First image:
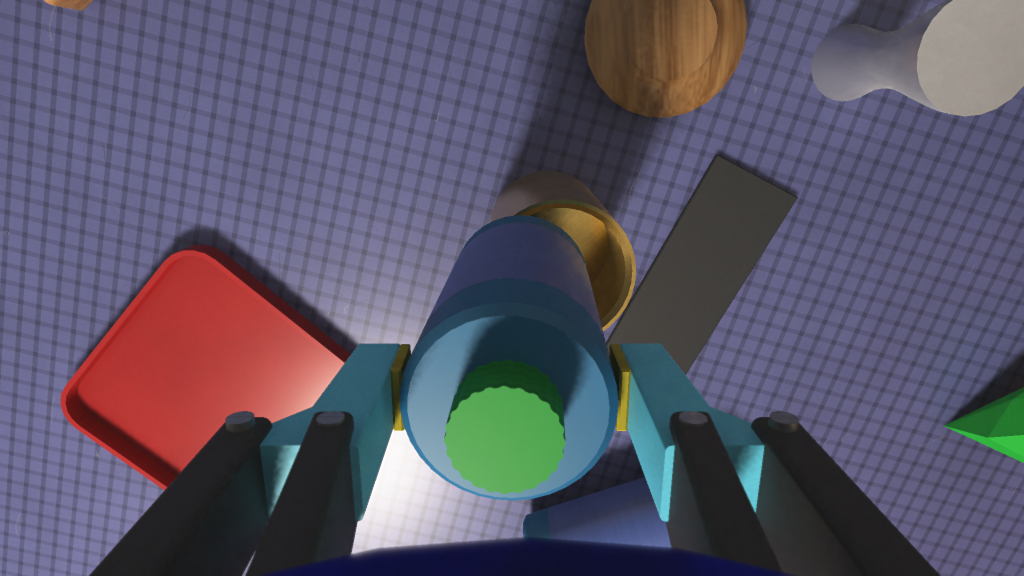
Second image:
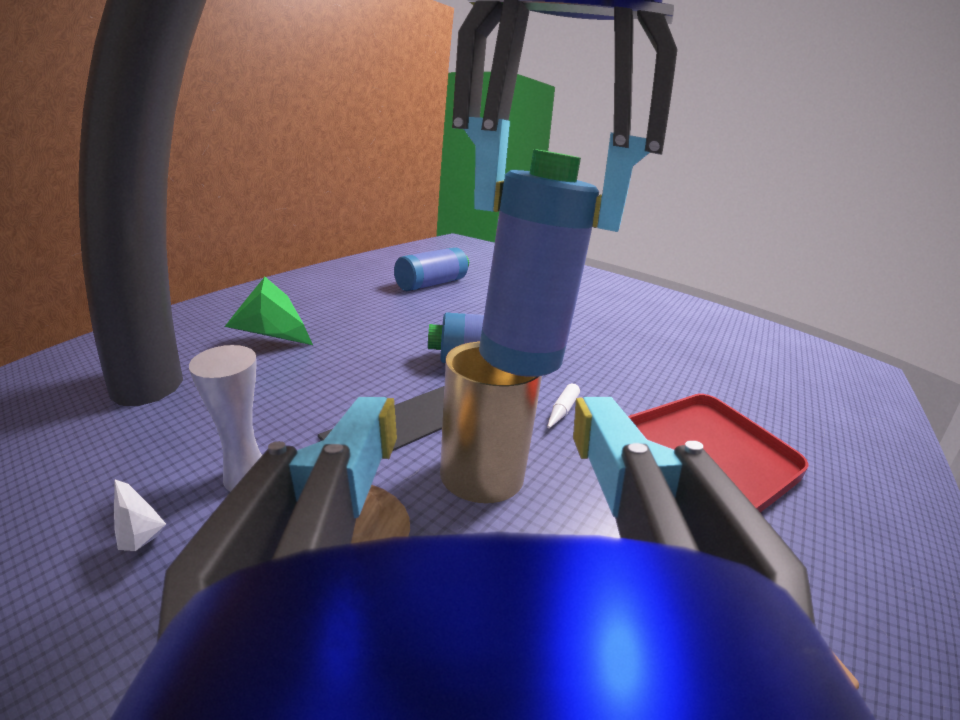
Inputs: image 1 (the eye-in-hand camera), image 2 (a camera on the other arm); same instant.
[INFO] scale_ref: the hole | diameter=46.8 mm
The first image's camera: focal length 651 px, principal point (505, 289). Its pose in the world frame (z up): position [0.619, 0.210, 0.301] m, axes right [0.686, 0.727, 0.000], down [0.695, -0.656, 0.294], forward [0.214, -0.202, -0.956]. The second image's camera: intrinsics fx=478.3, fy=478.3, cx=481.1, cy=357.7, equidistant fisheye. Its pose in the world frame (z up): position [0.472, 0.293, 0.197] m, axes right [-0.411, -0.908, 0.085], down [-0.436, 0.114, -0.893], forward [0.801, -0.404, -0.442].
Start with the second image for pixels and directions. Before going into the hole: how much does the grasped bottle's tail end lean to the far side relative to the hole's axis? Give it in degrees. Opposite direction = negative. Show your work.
If it were straight, the grasped bottle would be seen about 64° from end-on
It's seen about 64° from end-on
Its tail end leans 64 - 64 = 0°
So: 0

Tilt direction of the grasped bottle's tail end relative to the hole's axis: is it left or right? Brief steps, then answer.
Leading end at (520, 357)
50 mm back along its center line: (537, 268)
If it were straight, that would be at (532, 267)
The difference has a component of 5.1 px right
At about 2.02 px/mm, that's 5.1 / 2.02 = 2.5 mm
Its tail end leans asin(2.5 / 50) = 3° that way, so its leading end points left
So: right

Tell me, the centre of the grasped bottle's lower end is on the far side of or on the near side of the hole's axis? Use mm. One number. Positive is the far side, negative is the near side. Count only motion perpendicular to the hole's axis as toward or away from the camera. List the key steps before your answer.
The second image: leading end at (520, 357), hole at (494, 361)
The first image: leading end at (521, 279), hole at (559, 274)
Let g be the gap along the axis, d the offset away from the second image's camera, and s the offset to the right in the second image
s ≈ 13.4 mm
In the second image it looks 3.9 mm out along the axis: 0.89 g + 0.45 d - 0.01 s = 3.9
In the first image it looks -2.4 mm out along the axis: 0.28 g + 0.96 d - 0.07 s = -2.4
Solving: g = 6.2 mm, d = -3.3 mm
So: -3.3

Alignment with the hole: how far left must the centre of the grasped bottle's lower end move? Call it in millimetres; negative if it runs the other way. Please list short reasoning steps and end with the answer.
Leading end at (520, 357), hole at (494, 361)
Gap along the axis ≈ 6.2 mm
Pushed straight in, it lands at (518, 367)
Its miss has a component of 24.6 px right
Scale that way ≈ 1.84 px/mm
Offset = 24.6 / 1.84 = 13.4 mm
So: 13.4
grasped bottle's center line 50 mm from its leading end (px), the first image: (515, 331)
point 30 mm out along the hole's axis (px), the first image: (567, 301)
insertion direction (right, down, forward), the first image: [0.00, -0.29, 0.96]
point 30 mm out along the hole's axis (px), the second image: (500, 310)
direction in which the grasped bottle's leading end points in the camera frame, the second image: [-0.13, 0.88, 0.45]
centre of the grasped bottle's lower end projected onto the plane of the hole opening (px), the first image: (520, 274)
